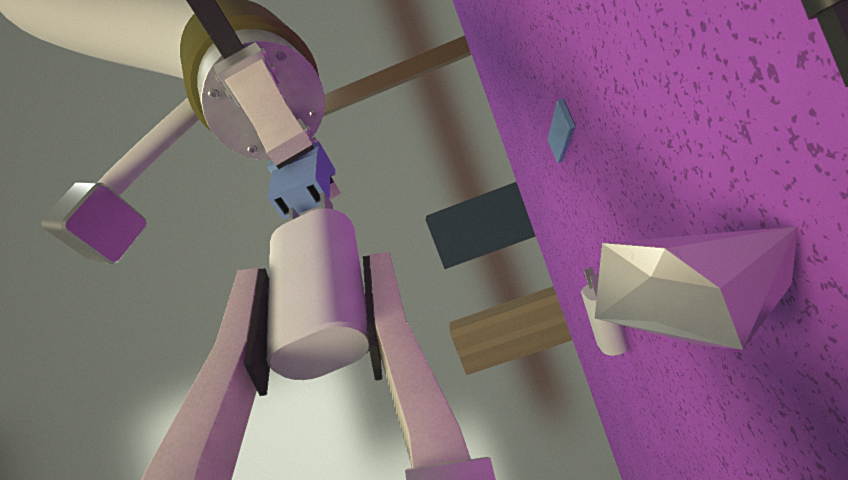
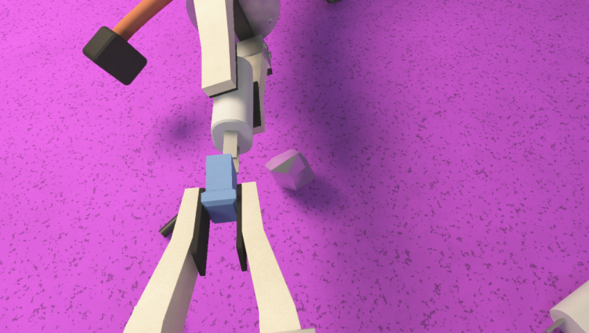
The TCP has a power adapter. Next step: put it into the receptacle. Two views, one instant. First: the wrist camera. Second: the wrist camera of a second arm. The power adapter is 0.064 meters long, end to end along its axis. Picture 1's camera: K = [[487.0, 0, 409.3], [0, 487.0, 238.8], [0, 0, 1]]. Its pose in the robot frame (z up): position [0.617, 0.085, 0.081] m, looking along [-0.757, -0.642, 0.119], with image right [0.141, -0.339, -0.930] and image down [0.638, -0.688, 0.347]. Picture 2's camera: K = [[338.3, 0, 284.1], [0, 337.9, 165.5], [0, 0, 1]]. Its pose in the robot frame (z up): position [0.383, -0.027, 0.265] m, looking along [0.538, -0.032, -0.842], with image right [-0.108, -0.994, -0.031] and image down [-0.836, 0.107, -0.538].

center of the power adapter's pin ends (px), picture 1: (310, 205)
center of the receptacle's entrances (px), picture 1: (298, 199)
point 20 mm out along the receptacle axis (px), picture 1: (295, 236)
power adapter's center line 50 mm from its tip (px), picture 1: (317, 314)
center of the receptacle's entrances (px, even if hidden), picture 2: (222, 165)
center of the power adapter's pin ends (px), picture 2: (230, 166)
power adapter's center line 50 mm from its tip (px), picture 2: (234, 92)
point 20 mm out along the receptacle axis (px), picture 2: (221, 131)
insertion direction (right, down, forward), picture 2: [0.11, 0.85, -0.51]
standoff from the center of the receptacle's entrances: 0.7 mm
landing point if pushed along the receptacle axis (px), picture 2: (230, 167)
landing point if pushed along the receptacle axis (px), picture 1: (310, 204)
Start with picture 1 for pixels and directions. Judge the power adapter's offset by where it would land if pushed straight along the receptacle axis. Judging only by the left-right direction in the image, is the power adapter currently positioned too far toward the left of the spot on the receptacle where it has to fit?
No
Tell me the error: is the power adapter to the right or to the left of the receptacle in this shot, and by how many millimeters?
To the right, 4.4 millimeters
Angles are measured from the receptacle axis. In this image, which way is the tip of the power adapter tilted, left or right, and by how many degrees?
Left, 5 degrees
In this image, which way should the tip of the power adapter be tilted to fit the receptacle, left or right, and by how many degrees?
Right, 5 degrees
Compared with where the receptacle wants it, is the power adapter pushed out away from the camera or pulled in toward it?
Pushed out
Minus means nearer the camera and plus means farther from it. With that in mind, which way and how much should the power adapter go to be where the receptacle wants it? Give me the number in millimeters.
-1.4 mm
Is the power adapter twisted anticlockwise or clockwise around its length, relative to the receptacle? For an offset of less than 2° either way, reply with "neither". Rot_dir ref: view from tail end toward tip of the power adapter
anticlockwise
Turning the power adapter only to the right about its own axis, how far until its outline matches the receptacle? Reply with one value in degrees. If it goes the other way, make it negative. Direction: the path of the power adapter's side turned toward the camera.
3
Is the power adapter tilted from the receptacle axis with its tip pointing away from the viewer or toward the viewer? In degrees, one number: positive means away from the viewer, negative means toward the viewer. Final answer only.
-1
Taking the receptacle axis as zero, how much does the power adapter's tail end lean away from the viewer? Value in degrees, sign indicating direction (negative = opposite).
1
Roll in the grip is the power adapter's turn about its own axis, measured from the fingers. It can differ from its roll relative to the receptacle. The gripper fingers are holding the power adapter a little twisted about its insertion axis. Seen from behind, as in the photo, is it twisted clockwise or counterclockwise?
Counterclockwise
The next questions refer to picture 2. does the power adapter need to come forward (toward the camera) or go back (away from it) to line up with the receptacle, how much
forward, 2.4 mm
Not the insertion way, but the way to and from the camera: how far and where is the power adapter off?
2.4 mm too far from the camera
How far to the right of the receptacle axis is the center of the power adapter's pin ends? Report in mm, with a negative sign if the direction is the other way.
4.0
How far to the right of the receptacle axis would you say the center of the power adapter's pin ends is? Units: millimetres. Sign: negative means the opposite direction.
4.0
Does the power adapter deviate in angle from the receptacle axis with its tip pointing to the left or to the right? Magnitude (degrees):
left, 4°
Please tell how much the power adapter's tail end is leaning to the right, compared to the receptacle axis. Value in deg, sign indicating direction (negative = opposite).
4
